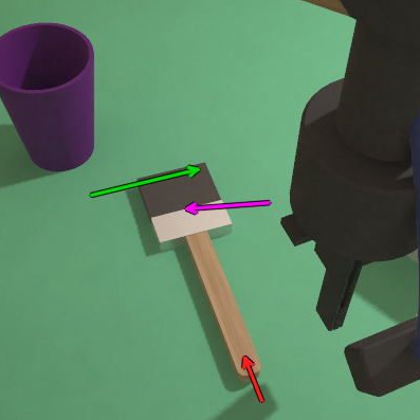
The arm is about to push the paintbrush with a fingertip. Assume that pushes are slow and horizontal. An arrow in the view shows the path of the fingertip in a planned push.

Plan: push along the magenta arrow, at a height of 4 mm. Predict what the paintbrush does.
It slides, and turns counterclockwise by about 15° (seen from above).
